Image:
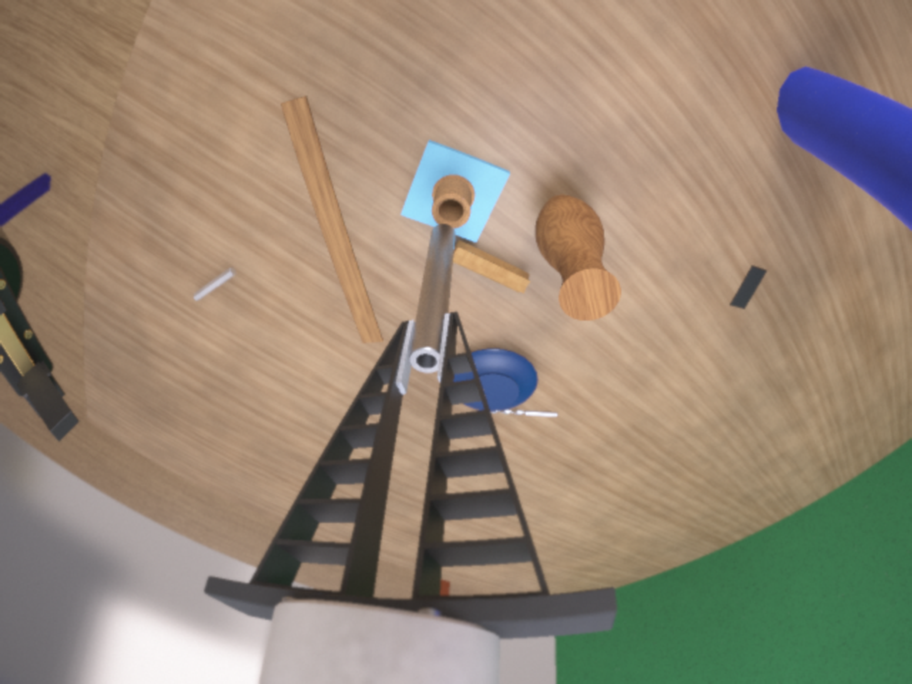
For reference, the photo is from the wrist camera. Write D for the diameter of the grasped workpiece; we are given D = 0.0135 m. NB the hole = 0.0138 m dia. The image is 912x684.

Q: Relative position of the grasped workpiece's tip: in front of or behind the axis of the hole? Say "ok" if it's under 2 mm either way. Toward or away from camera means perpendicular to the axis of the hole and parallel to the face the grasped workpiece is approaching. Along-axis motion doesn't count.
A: Behind
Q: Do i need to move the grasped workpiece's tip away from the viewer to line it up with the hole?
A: No
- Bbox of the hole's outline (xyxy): [438, 200, 463, 223]
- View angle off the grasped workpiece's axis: 29°
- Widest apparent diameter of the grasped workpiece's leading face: 24 px
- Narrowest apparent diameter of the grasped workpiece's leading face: 21 px
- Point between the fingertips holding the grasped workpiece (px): [431, 322]
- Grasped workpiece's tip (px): [443, 234]
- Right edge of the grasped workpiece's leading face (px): [455, 236]
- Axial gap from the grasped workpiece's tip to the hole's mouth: 4.7 mm
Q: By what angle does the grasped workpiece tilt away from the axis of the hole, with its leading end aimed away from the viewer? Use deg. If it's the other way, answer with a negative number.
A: -1
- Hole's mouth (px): [450, 211]
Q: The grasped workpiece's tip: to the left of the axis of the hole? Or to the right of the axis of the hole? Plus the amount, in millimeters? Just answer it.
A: Left, 2.2 mm
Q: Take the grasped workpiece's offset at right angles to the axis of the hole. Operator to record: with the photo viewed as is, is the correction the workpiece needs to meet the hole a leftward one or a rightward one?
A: Rightward
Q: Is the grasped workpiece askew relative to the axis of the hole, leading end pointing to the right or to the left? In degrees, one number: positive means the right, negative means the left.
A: -1
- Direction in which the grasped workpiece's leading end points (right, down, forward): [0.04, -0.68, 0.73]
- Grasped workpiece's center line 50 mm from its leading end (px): [436, 287]
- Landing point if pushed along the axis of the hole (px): [443, 230]
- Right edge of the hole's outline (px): [463, 213]
